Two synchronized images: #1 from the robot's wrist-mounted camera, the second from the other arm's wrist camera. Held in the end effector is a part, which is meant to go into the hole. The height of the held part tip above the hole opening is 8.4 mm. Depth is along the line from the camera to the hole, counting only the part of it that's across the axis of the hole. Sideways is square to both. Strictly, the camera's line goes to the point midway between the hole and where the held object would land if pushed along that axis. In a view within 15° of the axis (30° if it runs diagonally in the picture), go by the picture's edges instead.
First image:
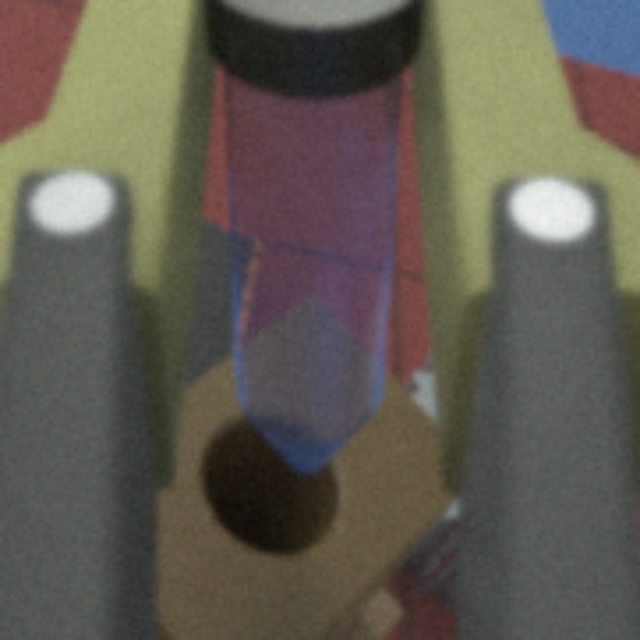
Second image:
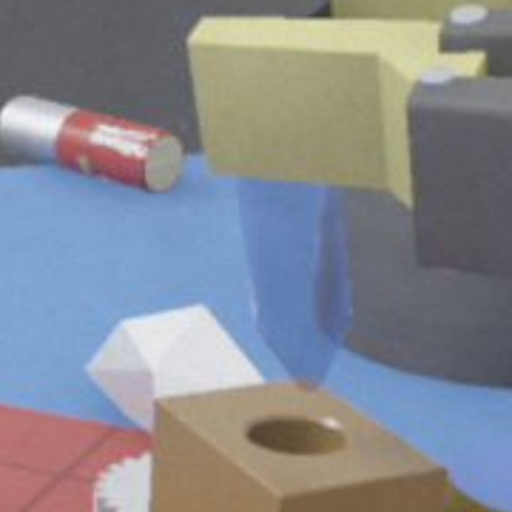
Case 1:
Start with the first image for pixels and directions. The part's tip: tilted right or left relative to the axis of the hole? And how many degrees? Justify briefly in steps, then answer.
Tip at (308, 458)
50 mm back along its center line: (312, 129)
If it were straight, that would be at (493, 187)
The difference has a component of 181.1 px left
At about 11.41 px/mm, that's 181.1 / 11.41 = 15.9 mm
Its rear end leans asin(15.9 / 50) = 19° that way, so its tip points right
So: right, 19°

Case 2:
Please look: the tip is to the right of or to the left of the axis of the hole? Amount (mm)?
right, 1.7 mm
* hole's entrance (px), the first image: (274, 481)
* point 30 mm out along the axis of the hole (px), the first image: (364, 345)
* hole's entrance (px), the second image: (297, 433)
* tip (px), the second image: (310, 385)
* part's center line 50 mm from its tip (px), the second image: (279, 118)
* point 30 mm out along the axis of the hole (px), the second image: (313, 260)
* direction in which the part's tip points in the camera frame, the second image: [0.22, 0.73, 0.65]
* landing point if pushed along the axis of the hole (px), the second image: (306, 432)
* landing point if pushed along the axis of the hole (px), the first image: (284, 492)

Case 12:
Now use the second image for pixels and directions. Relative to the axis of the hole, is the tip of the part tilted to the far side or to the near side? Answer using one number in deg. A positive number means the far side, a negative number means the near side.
17

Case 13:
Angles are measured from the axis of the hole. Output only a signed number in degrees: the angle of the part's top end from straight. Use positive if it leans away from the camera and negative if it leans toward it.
-17
